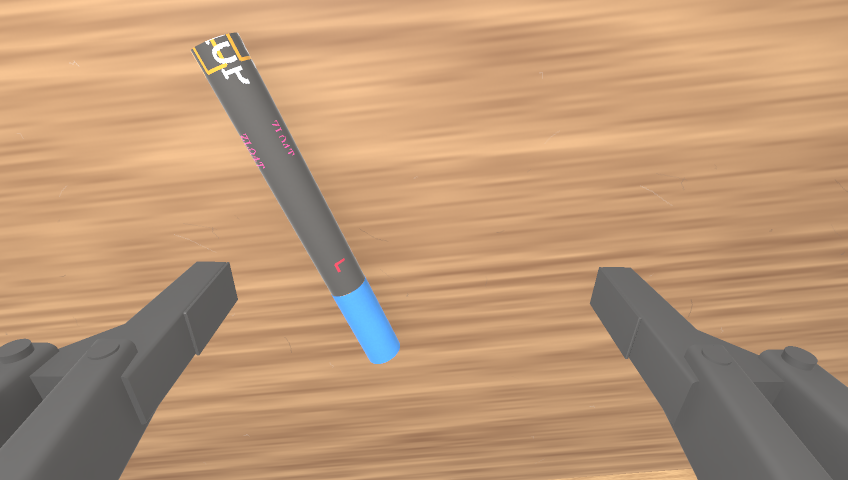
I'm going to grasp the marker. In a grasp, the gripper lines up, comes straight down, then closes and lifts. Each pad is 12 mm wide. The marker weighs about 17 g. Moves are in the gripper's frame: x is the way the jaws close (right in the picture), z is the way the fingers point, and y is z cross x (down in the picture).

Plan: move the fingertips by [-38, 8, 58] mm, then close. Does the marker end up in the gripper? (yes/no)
yes
